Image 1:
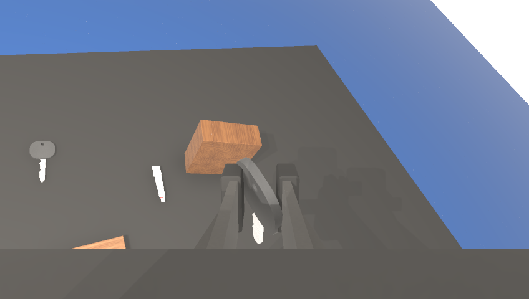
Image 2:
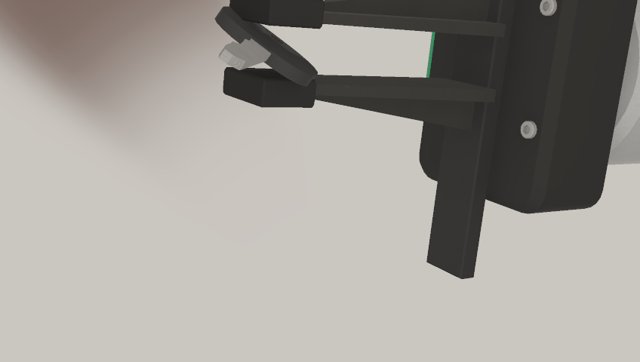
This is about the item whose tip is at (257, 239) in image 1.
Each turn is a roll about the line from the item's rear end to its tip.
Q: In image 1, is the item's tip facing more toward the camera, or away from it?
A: Away

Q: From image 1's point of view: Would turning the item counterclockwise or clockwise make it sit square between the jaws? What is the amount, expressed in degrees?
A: Clockwise, 31°

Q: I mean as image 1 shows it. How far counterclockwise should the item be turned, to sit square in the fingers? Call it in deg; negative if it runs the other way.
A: -31

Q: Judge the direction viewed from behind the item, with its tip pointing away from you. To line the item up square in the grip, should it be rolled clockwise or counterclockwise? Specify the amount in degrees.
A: Clockwise, 31°
